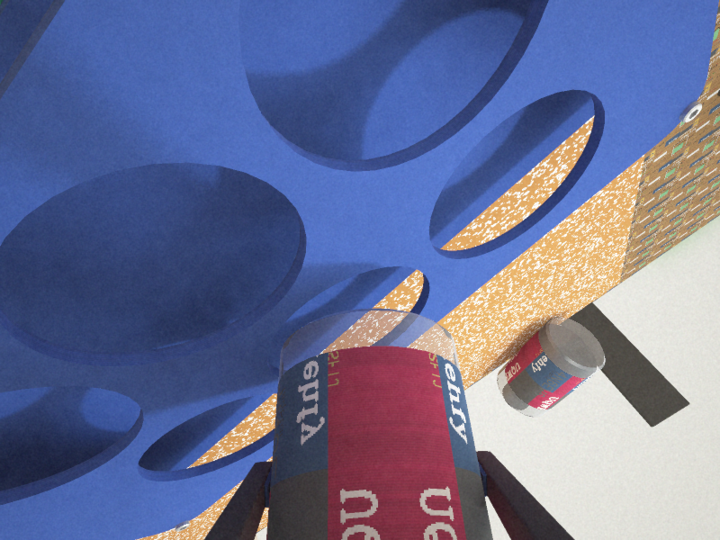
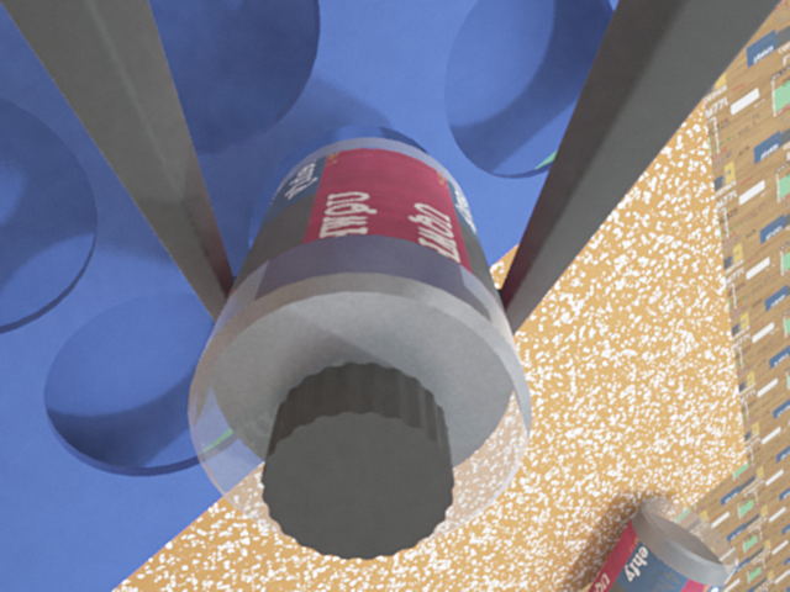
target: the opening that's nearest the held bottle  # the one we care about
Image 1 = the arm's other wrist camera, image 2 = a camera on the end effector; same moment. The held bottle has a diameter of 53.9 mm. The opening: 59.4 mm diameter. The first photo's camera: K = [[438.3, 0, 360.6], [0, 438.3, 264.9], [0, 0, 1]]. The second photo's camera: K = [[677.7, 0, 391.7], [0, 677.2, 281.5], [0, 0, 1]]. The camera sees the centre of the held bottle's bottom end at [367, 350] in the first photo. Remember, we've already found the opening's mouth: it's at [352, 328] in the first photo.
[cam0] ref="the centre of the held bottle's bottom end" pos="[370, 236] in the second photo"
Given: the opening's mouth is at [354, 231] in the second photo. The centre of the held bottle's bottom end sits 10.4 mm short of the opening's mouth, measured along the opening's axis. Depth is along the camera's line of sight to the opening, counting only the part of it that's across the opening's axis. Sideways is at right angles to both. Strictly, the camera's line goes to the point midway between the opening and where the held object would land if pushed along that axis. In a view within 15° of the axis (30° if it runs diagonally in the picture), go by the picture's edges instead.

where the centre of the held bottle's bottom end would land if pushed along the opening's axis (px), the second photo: [355, 222]
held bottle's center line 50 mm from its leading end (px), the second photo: [365, 331]

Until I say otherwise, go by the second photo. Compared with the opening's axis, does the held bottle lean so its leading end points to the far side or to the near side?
far side

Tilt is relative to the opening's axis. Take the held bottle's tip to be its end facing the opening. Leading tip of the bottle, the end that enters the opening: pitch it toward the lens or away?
Toward the lens

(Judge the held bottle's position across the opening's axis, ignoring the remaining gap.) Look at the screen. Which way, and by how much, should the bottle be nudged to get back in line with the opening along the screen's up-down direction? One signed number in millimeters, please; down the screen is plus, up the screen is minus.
+2 mm

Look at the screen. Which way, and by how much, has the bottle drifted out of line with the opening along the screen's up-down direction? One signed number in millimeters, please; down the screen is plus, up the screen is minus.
-2 mm

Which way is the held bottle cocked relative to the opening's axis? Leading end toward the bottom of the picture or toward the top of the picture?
up

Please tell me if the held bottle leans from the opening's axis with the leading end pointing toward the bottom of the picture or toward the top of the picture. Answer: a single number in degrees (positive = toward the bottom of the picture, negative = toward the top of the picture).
-16.5
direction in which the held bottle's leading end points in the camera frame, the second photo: [-0.01, -0.43, 0.90]

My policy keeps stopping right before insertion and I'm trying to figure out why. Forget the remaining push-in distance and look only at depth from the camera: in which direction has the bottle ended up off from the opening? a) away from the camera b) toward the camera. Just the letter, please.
b
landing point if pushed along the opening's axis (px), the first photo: [353, 324]
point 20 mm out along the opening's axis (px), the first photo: [381, 380]
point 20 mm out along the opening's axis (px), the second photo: [383, 260]

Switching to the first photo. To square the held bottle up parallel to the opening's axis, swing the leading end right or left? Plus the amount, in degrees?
left, 23.4°

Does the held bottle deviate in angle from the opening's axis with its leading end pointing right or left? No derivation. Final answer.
right

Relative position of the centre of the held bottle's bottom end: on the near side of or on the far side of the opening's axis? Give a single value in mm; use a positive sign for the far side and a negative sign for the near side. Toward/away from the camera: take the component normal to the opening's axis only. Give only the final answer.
-3
